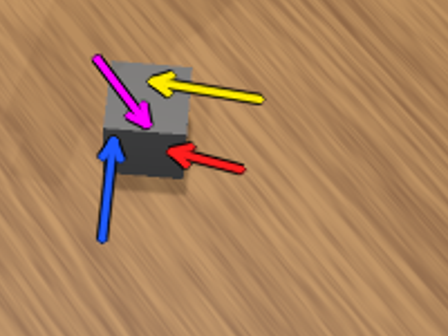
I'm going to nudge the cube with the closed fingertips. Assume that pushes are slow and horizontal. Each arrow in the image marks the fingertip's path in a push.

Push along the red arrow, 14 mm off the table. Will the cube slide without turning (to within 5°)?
No.
